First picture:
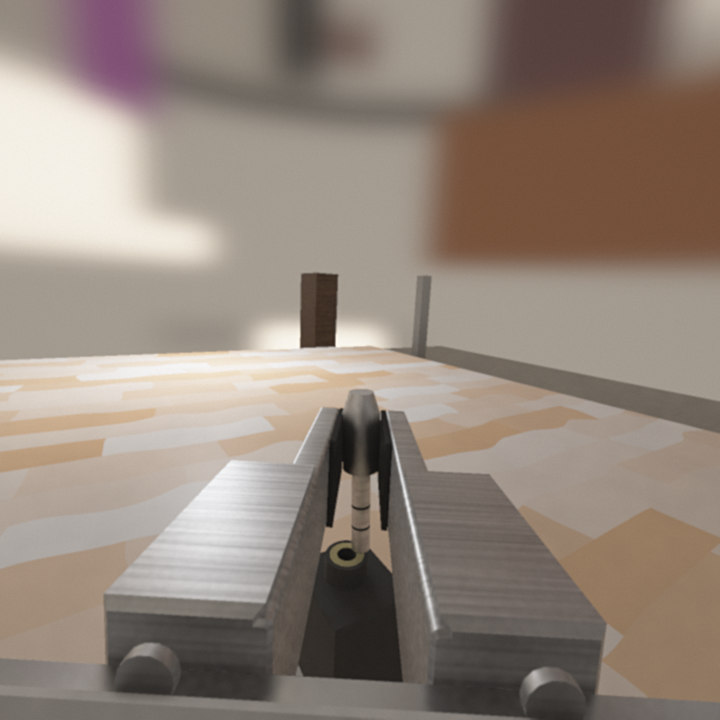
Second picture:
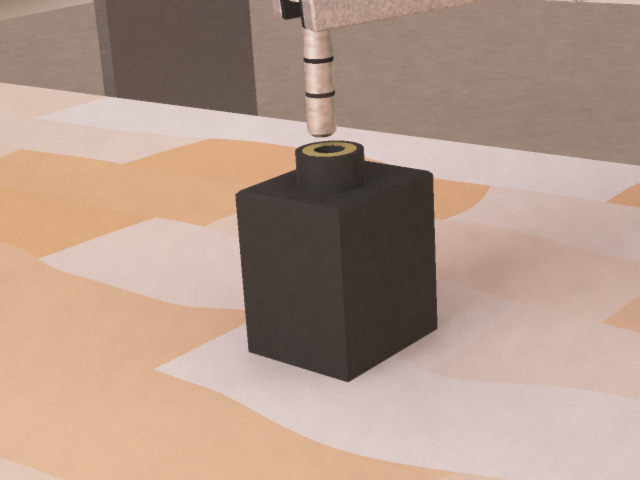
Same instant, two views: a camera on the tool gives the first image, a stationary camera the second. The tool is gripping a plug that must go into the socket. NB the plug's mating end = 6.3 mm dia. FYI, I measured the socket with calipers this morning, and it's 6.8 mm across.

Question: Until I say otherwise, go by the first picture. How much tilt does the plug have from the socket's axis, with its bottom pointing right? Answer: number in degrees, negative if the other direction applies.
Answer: 2
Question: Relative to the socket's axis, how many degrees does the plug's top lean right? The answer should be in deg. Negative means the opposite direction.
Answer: -2
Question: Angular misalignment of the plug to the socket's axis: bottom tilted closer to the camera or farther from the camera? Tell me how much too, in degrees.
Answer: 0°
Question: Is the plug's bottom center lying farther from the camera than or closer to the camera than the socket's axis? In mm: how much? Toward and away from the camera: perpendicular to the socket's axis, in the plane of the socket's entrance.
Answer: 0.1 mm closer
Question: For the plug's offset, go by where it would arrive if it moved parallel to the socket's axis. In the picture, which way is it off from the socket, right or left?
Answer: right
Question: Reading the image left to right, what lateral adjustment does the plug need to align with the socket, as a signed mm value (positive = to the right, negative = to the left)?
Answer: -4.7 mm
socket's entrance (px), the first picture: (346, 554)
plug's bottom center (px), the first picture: (360, 549)
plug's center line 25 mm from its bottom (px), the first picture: (360, 481)
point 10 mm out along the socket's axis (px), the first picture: (348, 527)
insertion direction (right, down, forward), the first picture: [-0.05, 0.98, 0.17]
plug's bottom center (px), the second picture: (322, 134)
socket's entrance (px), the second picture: (329, 149)
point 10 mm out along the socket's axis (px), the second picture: (326, 103)
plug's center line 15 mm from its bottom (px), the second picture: (318, 67)
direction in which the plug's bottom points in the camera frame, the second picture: [0.05, 0.93, 0.37]
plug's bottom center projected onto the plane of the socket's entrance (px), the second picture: (322, 144)
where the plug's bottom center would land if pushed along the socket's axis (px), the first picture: (360, 555)
